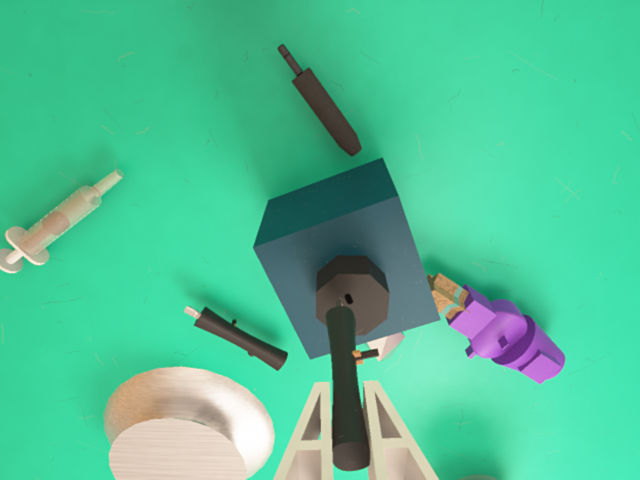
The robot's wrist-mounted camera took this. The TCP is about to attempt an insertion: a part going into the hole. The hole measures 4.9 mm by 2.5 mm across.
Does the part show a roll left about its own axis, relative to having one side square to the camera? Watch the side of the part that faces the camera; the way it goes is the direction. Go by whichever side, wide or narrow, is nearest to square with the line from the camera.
yes
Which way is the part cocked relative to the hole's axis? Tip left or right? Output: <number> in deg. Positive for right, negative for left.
-0.9
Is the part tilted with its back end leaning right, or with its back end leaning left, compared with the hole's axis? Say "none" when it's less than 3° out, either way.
none
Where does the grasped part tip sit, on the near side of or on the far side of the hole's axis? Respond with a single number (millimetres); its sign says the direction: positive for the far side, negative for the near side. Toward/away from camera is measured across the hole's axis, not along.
-1
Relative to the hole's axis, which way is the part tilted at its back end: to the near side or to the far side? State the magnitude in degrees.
far side, 4.6°
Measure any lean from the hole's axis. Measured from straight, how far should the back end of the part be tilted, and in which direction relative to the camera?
4.6°, toward the camera
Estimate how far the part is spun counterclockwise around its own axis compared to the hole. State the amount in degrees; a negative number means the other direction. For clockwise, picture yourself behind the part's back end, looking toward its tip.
-6.3
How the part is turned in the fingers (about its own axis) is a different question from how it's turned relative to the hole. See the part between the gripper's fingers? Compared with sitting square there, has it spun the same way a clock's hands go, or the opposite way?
It has spun the opposite way to a clock's hands, by 13.8°.
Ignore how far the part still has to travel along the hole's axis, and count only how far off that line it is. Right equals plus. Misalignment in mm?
-4 mm
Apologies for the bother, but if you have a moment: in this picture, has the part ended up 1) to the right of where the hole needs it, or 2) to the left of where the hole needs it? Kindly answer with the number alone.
2
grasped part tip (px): (339, 304)
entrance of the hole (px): (348, 299)
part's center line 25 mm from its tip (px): (343, 353)
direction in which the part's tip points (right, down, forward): [-0.01, -0.50, 0.86]
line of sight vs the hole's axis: 33.1°
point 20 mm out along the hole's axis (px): (351, 332)
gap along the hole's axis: 4 mm
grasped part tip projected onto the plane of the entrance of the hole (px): (339, 298)
